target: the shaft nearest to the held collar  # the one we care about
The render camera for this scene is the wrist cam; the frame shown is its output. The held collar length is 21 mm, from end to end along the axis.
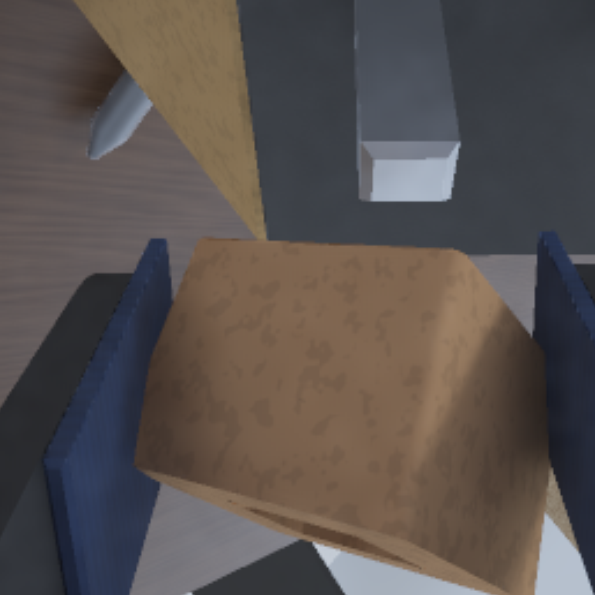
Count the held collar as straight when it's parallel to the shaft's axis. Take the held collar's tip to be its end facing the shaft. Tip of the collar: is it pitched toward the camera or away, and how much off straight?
Toward, 9°
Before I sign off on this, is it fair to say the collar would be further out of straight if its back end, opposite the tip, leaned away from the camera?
Yes
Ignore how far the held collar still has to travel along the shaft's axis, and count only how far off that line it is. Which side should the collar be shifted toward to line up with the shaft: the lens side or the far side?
the far side
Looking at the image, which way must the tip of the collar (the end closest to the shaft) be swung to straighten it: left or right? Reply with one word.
left
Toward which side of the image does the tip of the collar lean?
Right
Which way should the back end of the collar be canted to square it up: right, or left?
It should be canted right.
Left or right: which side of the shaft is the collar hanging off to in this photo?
left
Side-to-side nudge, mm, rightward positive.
3.5 mm
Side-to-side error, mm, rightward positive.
-3.5 mm
